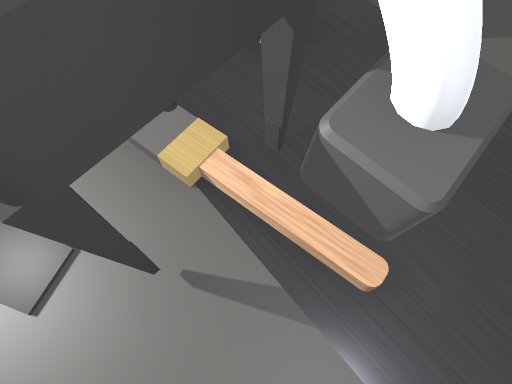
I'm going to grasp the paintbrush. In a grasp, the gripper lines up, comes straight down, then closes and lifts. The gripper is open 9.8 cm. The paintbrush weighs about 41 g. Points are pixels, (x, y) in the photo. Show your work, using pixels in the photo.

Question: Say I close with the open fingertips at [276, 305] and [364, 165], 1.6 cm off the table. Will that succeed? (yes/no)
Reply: Way in: clear.
Between the pads: nothing. They close 0.4 cm short of it.
Answer: no
